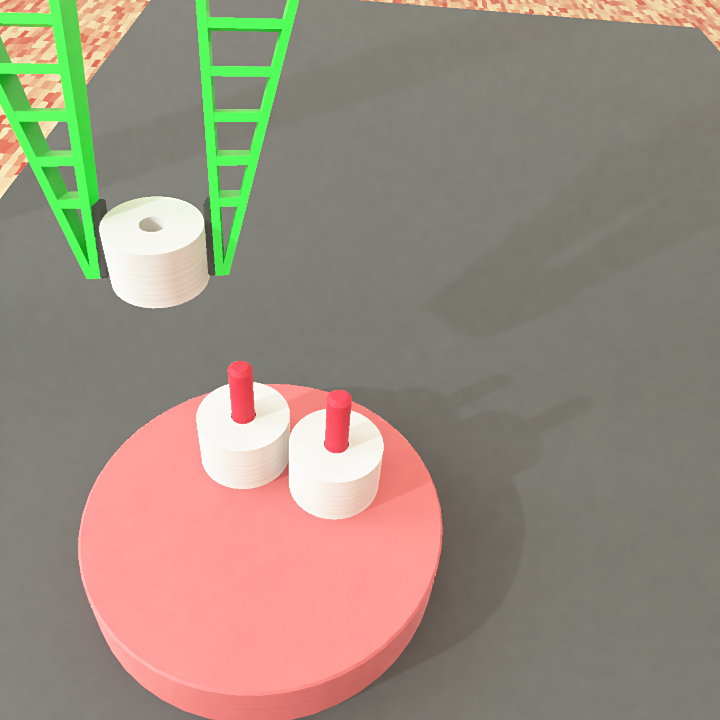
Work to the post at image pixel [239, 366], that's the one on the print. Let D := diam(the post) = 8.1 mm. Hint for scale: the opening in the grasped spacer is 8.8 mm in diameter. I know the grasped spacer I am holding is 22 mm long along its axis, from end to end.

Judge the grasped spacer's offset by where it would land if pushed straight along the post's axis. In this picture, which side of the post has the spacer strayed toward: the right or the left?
It has strayed toward the left.

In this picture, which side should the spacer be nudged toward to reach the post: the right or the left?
It should be nudged toward the right.

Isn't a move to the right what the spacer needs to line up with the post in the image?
Yes

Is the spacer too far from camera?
Yes

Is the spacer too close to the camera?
No.
